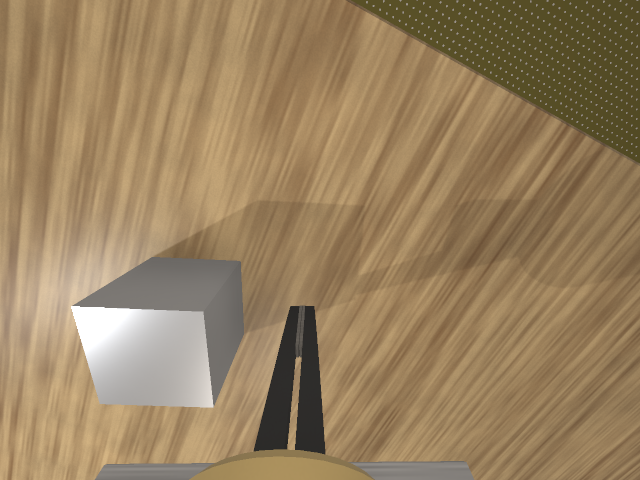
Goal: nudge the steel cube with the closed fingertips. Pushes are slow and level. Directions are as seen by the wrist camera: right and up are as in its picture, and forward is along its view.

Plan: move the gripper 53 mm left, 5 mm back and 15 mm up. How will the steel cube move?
It slides, and turns counterclockwise by about 10° (seen from above).
